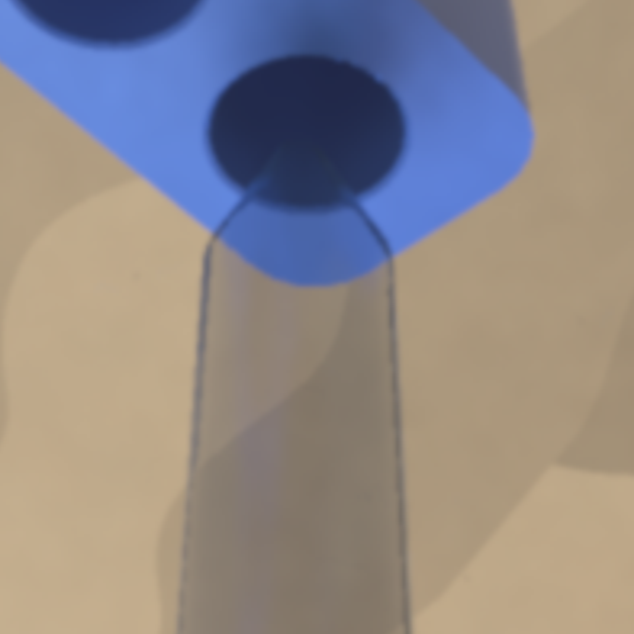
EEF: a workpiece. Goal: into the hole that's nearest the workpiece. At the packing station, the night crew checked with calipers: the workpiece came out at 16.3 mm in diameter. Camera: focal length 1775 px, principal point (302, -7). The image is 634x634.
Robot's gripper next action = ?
It's lined up and straight, so guide it straight in.
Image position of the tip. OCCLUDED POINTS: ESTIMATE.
(299, 155)
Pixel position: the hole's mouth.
(306, 137)
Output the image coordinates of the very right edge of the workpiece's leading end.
(321, 155)
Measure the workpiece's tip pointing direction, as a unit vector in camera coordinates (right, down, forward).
[0.00, -0.58, 0.82]
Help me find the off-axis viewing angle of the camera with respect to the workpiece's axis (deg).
40 degrees
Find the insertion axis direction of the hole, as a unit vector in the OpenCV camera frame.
[0.00, -0.58, 0.82]
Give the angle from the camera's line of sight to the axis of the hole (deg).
40 degrees
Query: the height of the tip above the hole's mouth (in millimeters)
2.6 mm
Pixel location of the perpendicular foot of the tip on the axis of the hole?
(306, 155)
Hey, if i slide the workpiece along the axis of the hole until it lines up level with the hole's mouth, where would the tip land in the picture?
(299, 137)
